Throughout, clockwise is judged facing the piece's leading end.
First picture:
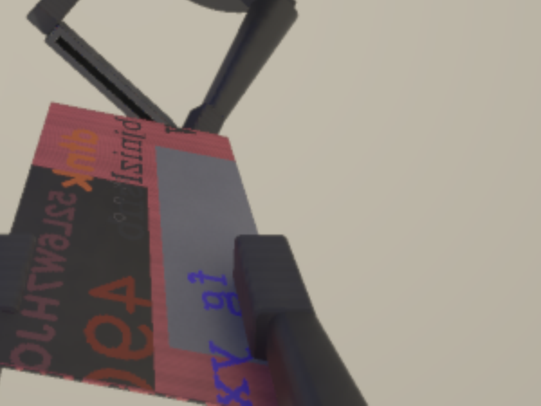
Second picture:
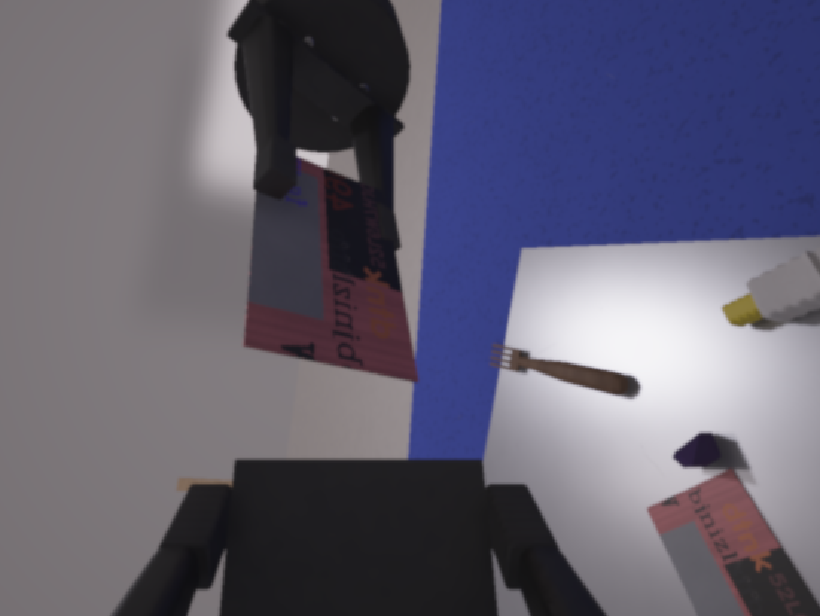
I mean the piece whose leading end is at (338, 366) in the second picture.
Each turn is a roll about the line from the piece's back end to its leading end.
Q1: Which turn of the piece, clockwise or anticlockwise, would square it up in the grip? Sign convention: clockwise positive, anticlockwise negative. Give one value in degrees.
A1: 12.2
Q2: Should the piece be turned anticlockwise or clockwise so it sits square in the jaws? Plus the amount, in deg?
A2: 12.2 deg clockwise
